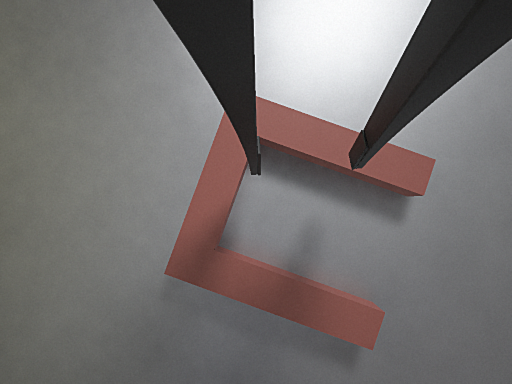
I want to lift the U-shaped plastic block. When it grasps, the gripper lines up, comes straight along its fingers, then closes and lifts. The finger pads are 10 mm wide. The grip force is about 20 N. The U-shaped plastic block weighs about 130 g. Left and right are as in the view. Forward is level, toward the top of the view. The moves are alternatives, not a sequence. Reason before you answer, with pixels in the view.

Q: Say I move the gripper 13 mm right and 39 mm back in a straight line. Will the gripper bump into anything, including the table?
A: Path of the gripper's tip: (305, 164) to (329, 236)
Height above the table: 40 mm to 40 mm
Nothing is in the way.
Answer: No.

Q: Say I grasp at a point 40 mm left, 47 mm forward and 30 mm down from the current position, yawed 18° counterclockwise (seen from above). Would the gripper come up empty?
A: Open fingertips: (200, 112) and (269, 86)
Their height above the table: 10 mm
Way in: clear.
The fingers overlap it by 9 mm from their tips.
They meet a corner or a slope.
That's too steep for friction to hold.
Answer: Yes.

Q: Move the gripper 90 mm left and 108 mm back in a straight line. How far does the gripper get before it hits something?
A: Path of the gripper's tip: (305, 164) to (132, 371)
Height above the table: 40 mm to 40 mm
Nothing is in the way.
Answer: All the way

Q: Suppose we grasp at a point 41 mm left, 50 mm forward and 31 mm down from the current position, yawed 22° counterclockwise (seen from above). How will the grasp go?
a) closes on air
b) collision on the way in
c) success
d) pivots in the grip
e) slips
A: Open fingertips: (200, 110) and (266, 79)
Their height above the table: 9 mm
Way in: clear.
The fingers overlap it by 9 mm from their tips.
They meet a corner or a slope.
That's too steep for friction to hold.
Answer: e

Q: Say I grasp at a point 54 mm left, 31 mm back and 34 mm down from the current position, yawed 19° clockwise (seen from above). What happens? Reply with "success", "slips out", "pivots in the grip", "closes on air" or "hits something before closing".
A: Open fingertips: (177, 209) and (248, 229)
Their height above the table: 6 mm
Way in: clear.
The fingers overlap it by 15 mm from their tips.
Width at the pads: 23 mm
Once gripped, the pads press on it head-on.
Weight: about 130 g
Center of mass: (281, 209)
The pads can hold that.
Answer: success
